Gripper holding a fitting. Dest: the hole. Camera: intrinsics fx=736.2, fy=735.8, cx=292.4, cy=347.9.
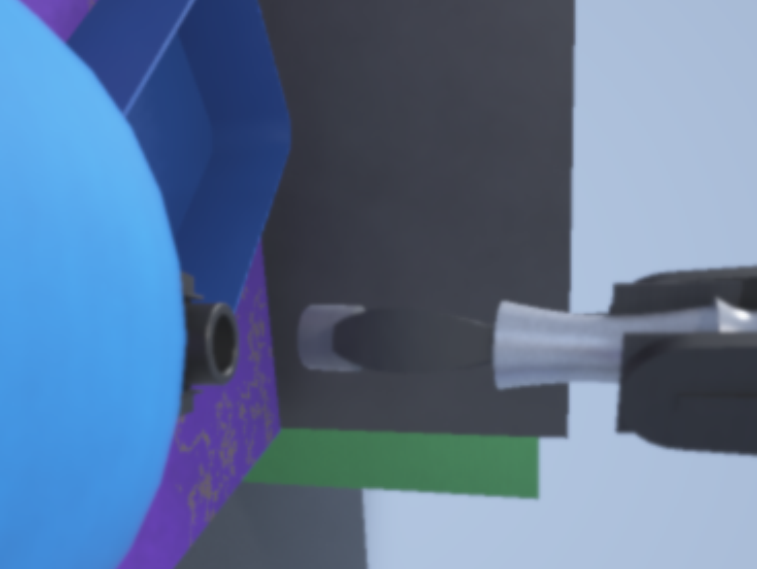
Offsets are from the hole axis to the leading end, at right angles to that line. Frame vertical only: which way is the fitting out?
Toward the top

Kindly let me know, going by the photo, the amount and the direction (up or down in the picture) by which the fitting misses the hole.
Up, 1.6 mm

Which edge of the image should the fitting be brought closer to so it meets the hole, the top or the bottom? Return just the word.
bottom

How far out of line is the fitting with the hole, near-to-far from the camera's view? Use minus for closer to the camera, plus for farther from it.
-9.2 mm

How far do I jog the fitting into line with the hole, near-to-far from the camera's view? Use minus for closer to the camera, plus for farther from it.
+9.2 mm

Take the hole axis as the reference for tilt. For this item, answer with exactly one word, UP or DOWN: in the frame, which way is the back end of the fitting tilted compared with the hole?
DOWN

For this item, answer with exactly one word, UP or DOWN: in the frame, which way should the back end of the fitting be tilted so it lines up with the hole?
UP

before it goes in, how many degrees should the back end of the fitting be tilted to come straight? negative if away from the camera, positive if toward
-7°

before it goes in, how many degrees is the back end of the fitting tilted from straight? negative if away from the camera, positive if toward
+7°
